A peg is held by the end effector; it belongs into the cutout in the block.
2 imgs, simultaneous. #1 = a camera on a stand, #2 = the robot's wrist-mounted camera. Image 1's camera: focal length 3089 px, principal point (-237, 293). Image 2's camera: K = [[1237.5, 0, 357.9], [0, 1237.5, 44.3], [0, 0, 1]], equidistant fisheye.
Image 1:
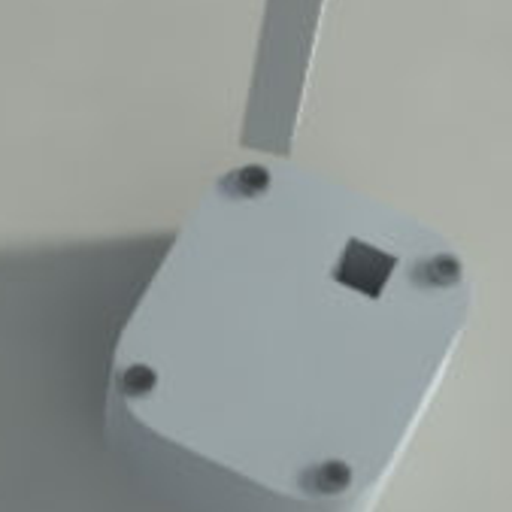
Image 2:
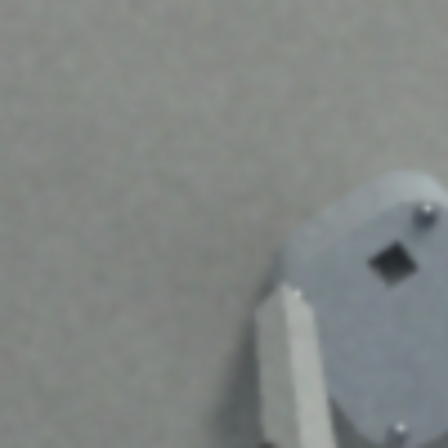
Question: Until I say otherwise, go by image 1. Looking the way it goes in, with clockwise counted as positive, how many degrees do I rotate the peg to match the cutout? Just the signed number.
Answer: +13

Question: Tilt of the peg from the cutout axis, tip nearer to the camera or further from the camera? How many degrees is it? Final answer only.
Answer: 0°

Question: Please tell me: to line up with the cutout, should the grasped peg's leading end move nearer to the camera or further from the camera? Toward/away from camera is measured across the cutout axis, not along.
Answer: nearer

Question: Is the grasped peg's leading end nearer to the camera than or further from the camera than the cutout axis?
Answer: further

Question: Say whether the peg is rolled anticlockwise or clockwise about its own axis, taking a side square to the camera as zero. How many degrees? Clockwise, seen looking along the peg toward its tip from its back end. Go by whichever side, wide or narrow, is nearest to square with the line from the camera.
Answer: clockwise, 3°
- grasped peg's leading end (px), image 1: (269, 130)
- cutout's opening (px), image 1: (363, 267)
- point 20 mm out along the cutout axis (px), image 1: (385, 198)
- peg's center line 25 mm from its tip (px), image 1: (289, 34)
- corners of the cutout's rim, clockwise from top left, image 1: (350, 235), (399, 258), (376, 300), (327, 277)
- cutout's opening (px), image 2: (393, 265)
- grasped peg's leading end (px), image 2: (283, 308)
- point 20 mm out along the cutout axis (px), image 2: (409, 308)
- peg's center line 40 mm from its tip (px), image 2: (296, 416)
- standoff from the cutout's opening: 9 mm
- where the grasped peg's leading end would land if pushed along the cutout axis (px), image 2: (280, 289)
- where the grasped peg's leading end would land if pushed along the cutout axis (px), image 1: (261, 162)
